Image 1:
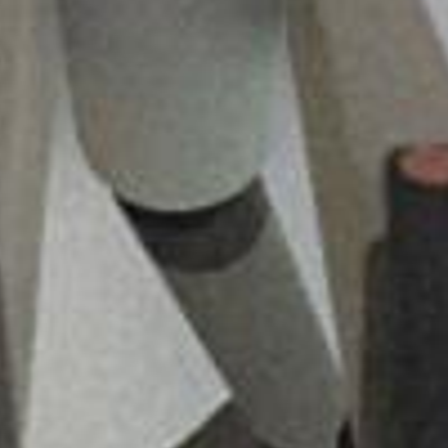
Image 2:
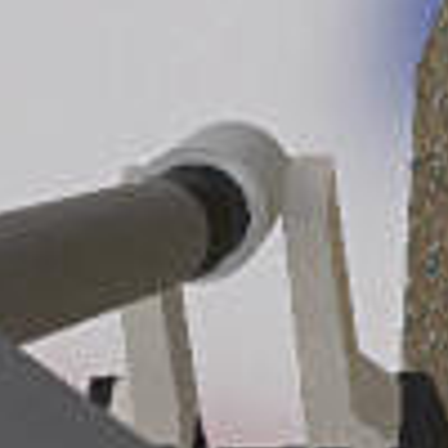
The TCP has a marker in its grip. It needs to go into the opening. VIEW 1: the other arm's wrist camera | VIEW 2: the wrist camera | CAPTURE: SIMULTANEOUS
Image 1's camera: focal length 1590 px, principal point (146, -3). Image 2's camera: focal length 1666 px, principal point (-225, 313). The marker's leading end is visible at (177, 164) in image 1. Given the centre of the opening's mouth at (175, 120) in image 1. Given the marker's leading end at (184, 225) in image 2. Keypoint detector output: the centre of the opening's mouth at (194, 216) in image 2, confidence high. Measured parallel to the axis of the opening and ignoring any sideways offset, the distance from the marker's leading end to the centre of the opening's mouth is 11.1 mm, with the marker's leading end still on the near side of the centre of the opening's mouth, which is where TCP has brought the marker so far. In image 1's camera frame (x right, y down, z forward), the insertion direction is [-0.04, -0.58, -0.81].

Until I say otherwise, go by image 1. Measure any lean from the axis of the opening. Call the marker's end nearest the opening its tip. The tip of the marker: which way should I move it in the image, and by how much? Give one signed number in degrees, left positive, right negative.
-11.5°
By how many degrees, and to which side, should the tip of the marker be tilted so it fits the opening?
11.5° to the right
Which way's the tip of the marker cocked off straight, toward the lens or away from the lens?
Toward
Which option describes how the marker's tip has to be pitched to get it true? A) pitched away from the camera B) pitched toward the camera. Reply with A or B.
A
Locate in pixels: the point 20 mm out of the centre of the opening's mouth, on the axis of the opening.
(178, 198)
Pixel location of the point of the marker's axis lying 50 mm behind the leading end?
(247, 304)
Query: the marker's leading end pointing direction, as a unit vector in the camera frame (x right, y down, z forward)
[-0.23, -0.52, -0.82]
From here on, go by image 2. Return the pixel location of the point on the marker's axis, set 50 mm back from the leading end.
(62, 262)
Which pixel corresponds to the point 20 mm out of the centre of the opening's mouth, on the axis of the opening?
(176, 233)
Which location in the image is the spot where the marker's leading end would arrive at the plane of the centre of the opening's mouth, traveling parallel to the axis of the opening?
(194, 215)
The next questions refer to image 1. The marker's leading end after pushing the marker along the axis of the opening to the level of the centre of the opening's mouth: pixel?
(175, 119)
